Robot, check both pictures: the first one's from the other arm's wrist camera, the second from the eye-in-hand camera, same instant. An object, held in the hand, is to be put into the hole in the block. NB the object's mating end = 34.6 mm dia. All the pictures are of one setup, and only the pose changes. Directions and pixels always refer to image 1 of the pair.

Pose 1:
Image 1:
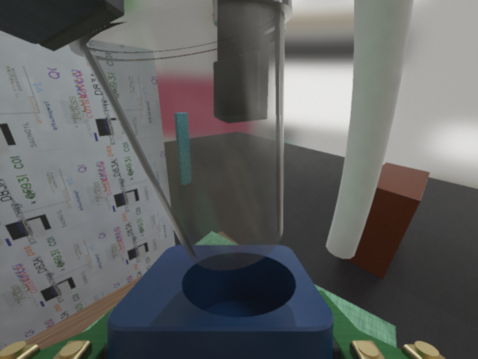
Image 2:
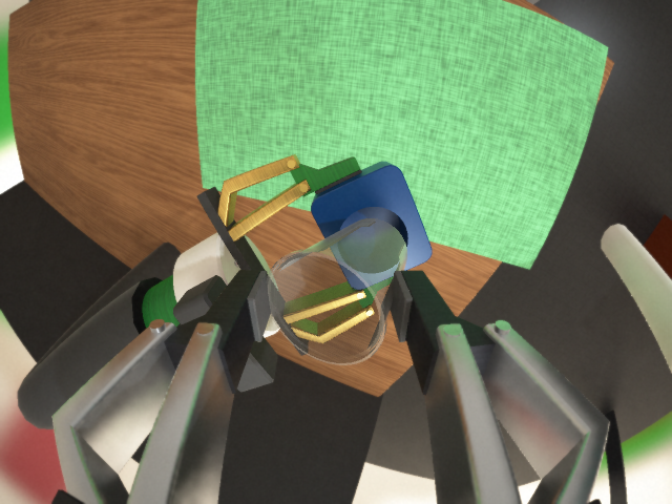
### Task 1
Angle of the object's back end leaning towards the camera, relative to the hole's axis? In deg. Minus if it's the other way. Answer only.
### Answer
23
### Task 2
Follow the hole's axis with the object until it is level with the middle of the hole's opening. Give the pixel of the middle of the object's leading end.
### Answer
(232, 277)
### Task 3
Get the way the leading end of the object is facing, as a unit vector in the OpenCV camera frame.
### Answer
[0.17, 0.88, 0.44]

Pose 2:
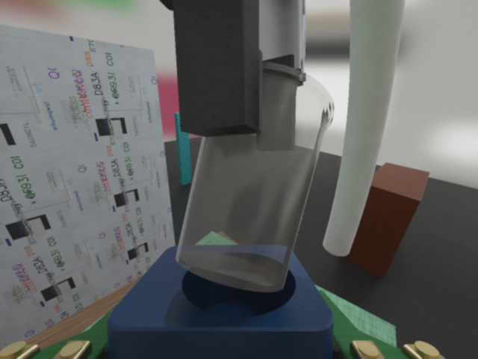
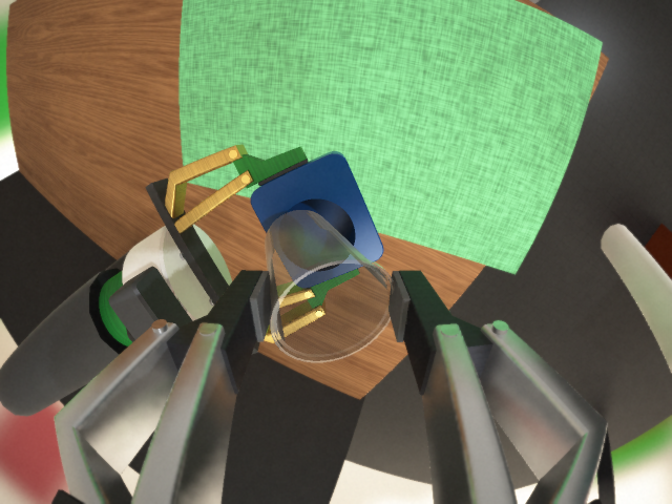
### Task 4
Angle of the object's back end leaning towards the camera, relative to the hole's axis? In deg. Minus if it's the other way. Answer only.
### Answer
-15
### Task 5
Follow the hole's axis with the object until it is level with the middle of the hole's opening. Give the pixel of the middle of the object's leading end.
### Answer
(229, 289)
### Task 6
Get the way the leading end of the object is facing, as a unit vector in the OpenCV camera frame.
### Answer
[-0.24, 0.95, -0.19]

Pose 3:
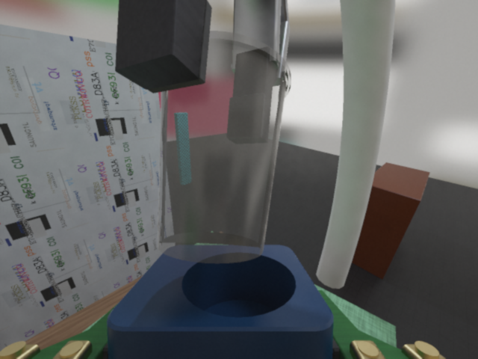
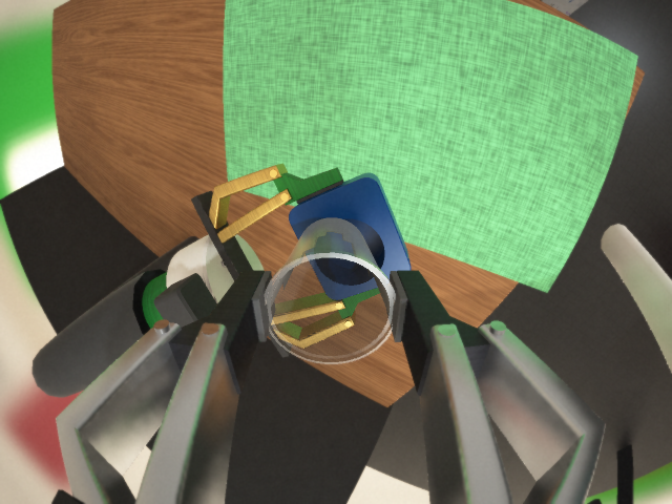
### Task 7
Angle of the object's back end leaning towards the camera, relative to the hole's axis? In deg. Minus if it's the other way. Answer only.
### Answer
-7
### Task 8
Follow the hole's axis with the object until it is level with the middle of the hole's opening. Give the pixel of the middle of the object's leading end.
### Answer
(212, 282)
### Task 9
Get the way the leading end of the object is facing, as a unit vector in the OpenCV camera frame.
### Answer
[-0.08, 0.99, -0.07]

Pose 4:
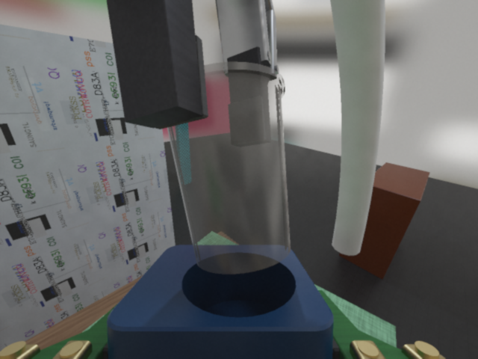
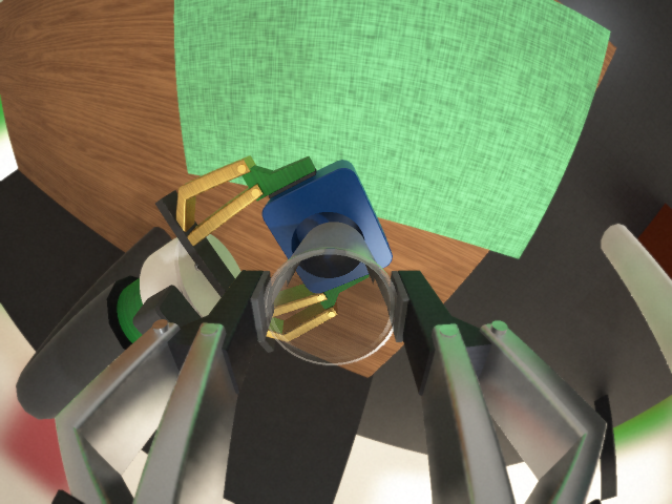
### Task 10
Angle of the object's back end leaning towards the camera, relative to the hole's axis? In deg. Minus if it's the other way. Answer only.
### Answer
-3
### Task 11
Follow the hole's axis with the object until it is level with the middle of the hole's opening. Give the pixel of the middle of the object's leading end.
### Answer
(243, 272)
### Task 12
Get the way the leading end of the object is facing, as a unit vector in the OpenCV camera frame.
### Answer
[0.14, 0.99, 0.01]

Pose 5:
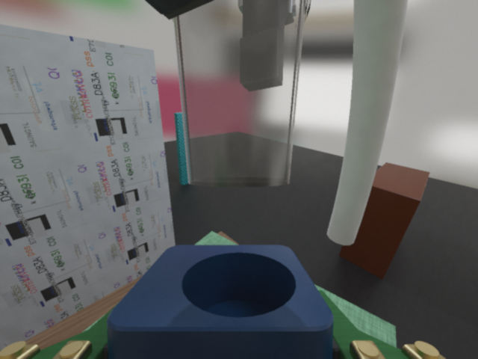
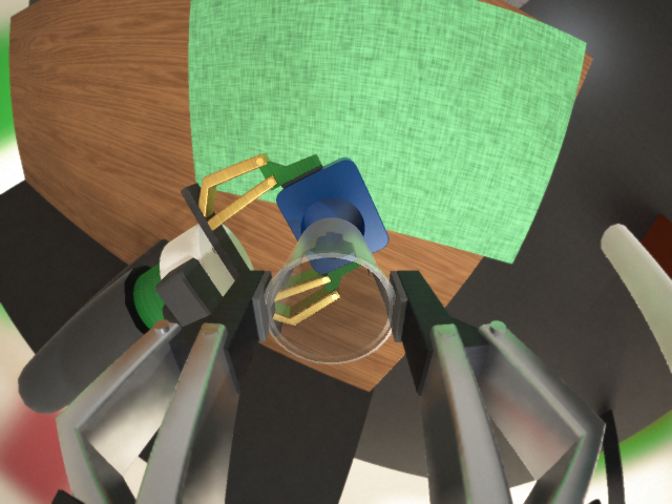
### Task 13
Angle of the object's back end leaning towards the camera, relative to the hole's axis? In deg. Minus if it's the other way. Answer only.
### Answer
0
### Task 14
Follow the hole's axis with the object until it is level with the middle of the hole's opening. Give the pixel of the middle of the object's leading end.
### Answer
(238, 276)
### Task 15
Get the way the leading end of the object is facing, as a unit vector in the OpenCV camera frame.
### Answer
[0.00, 1.00, 0.06]
